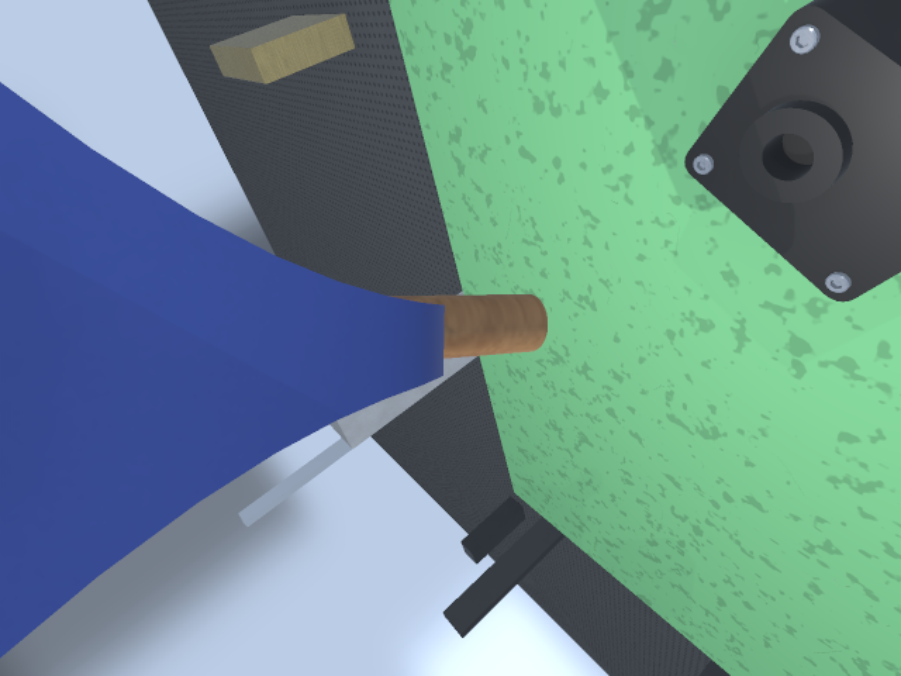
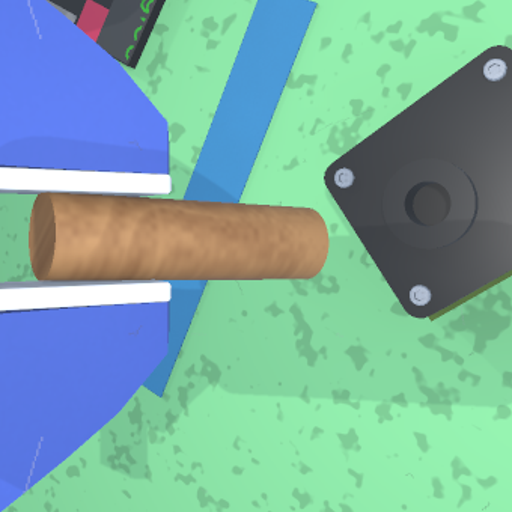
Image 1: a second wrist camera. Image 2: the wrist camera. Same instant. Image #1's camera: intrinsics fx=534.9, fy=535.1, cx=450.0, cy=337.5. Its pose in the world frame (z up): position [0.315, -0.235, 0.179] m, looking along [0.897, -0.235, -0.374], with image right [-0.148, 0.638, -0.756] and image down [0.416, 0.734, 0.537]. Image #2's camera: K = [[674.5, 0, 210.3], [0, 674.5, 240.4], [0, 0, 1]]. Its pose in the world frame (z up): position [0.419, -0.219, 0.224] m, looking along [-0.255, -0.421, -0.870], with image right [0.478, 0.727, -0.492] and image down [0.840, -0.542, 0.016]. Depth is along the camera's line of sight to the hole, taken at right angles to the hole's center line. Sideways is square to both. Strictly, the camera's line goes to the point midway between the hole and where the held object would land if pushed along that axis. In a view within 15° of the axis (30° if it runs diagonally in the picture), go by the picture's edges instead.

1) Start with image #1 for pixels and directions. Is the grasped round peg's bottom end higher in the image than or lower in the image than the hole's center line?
higher
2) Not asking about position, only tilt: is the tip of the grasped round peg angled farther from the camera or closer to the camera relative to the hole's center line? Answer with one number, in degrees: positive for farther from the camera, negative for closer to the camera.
15
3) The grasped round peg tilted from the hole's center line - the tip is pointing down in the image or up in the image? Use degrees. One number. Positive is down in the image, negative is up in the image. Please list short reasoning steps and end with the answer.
Tip at [528, 322]
10 mm back along its center line: [484, 325]
If it were straight, that would be at [489, 352]
The difference has a component of 24.6 px up in the image
At about 5.64 px/mm, that's 24.6 / 5.64 = 4.4 mm
Its rear end leans asin(4.4 / 10) = 26° that way, so its tip points down in the image
Final answer: 26
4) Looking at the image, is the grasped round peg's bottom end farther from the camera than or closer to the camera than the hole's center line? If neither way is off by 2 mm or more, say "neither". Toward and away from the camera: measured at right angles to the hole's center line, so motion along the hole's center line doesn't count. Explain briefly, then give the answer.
Tip at [528, 322], hole at [787, 157]
Gap along the axis ≈ 74.6 mm
Pushed straight in, it lands at [749, 157]
Its miss has a component of 28.4 px farther from the camera
Scale that way ≈ 4.32 px/mm
Offset = 28.4 / 4.32 = 6.6 mm
Final answer: farther
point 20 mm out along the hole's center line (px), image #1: [737, 196]
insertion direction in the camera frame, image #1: [0.76, -0.54, 0.37]
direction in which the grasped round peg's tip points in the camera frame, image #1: [0.86, -0.05, 0.50]
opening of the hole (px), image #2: [427, 203]
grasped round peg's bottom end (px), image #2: [305, 243]
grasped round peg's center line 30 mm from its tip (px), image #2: [117, 238]
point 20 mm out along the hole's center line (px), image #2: [407, 200]
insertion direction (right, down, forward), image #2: [0.49, -0.02, 0.87]
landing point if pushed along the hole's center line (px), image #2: [417, 237]
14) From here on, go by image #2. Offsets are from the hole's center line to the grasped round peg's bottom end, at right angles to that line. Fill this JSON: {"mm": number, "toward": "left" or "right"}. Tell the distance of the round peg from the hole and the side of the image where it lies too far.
{"mm": 2.2, "toward": "left"}
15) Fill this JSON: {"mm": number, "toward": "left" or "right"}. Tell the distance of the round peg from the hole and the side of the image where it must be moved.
{"mm": 2.2, "toward": "right"}
